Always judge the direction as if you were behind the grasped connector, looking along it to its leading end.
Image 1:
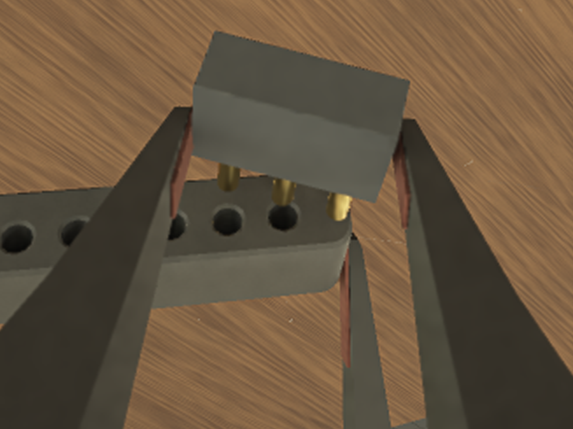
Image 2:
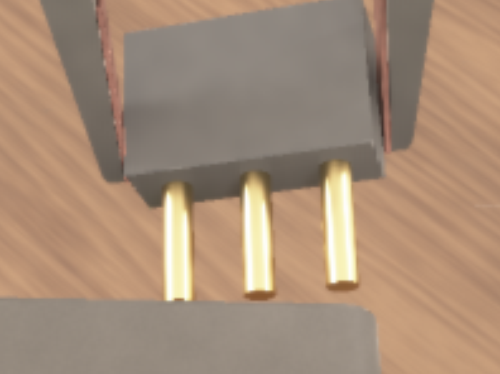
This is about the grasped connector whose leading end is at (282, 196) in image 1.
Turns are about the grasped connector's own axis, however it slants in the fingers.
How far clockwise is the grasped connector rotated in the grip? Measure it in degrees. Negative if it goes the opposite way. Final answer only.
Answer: 11
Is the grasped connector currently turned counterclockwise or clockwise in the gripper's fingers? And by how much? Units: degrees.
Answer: clockwise, 11 deg
